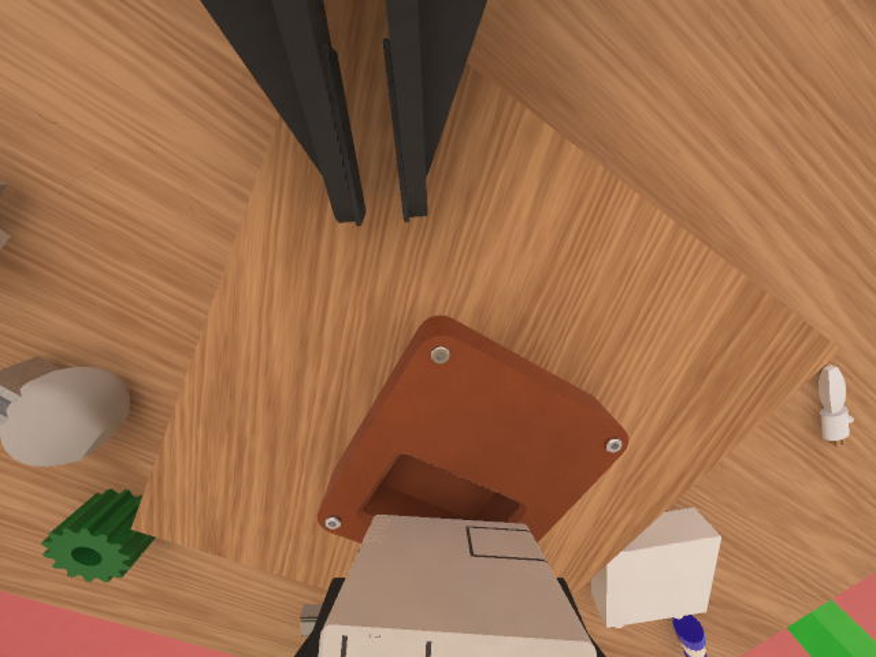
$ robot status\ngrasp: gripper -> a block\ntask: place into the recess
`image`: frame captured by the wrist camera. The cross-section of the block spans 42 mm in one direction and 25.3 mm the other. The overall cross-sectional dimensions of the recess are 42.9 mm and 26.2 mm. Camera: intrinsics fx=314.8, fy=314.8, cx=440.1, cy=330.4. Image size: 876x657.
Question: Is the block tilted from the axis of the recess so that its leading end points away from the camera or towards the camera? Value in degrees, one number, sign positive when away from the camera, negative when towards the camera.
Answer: 27.8
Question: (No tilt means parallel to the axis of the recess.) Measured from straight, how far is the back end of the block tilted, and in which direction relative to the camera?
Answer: 27.8°, toward the camera
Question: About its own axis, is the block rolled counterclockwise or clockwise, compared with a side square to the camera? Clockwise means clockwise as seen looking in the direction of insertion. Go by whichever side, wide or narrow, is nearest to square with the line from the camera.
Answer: Clockwise
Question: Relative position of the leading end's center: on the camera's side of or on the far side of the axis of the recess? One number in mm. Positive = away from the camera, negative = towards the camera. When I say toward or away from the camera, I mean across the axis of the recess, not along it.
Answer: 2.5
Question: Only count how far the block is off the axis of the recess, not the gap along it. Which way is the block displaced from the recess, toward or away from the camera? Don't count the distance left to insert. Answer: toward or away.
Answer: away
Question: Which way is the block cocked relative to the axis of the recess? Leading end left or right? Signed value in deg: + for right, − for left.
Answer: 0.9
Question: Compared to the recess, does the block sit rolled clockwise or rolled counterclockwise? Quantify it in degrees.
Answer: 26.5° counterclockwise
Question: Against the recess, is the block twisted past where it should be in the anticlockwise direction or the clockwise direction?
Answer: anticlockwise
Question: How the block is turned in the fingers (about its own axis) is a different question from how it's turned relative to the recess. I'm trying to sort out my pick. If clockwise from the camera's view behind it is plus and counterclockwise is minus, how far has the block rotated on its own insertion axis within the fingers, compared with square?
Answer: 3.5°
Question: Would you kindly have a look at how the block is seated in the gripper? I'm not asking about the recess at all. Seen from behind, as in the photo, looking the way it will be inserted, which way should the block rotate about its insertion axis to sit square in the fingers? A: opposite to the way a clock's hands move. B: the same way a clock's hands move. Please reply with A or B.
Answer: A
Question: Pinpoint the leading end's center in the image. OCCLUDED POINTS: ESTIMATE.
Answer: (447, 568)
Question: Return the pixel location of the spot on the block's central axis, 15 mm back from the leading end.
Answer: (449, 611)
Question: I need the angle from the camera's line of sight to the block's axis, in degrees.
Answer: 30.0
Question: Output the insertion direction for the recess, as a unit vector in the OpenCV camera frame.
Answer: [-0.04, -0.35, 0.93]
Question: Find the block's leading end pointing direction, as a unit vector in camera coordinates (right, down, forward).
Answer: [0.00, 0.12, 0.99]
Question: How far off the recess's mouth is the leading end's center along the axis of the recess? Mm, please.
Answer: 14.5 mm
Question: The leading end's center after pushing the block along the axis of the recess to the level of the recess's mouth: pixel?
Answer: (445, 518)
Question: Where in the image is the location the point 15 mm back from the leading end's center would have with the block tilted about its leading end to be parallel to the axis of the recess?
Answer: (452, 639)
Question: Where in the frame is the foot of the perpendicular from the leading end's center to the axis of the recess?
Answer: (445, 562)
